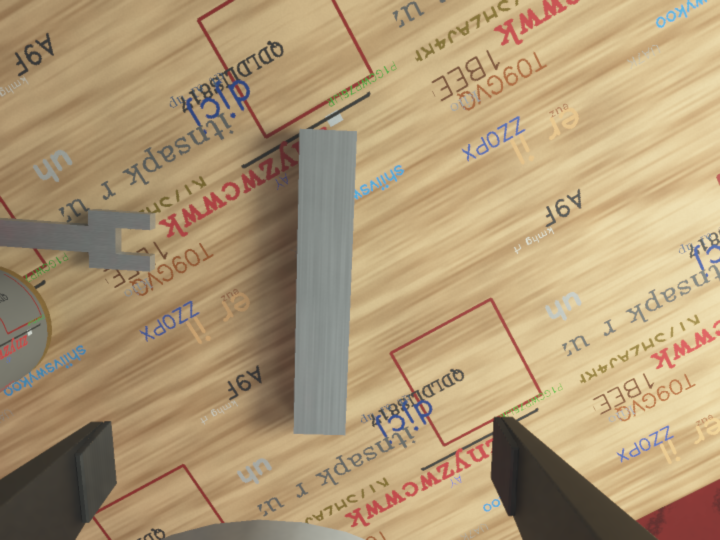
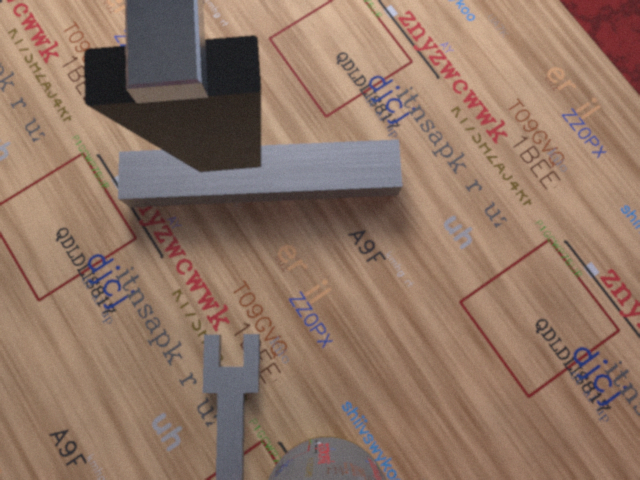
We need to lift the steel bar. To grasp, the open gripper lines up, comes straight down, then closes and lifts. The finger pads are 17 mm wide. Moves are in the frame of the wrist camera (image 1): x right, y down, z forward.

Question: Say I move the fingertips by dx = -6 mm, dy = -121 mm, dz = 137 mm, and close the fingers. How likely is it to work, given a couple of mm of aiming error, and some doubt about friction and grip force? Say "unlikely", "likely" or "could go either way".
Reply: unlikely
